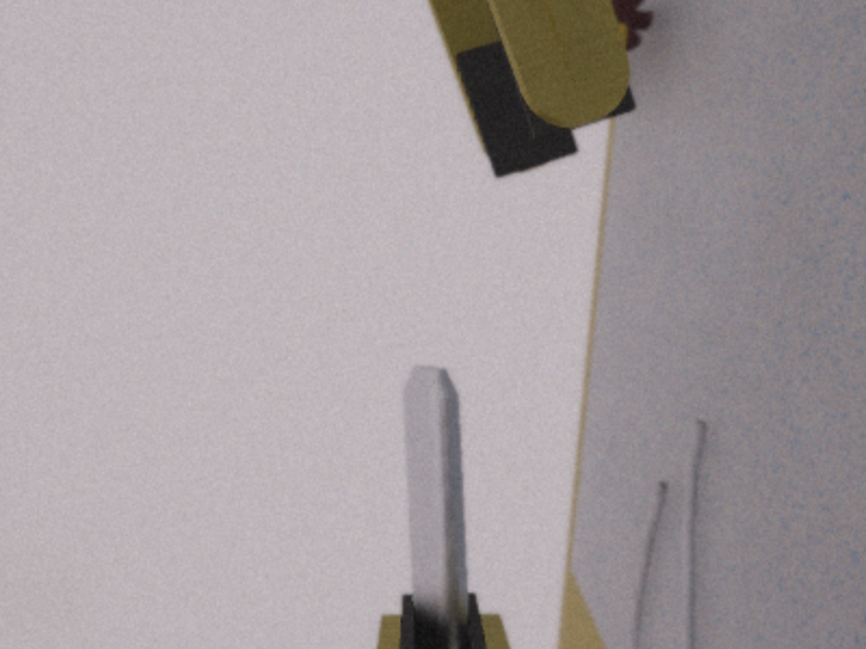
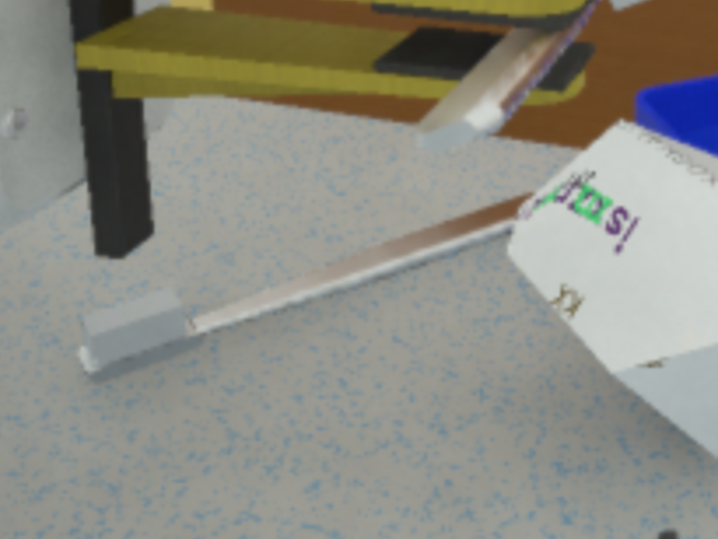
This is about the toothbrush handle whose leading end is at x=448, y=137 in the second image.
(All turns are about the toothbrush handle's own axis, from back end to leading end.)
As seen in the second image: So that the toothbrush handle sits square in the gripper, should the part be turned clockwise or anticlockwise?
Clockwise
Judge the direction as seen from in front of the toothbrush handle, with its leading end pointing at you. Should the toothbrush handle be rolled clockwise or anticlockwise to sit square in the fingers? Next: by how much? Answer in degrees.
Clockwise, 26 deg
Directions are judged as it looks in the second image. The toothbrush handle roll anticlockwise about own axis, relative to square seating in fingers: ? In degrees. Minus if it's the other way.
26
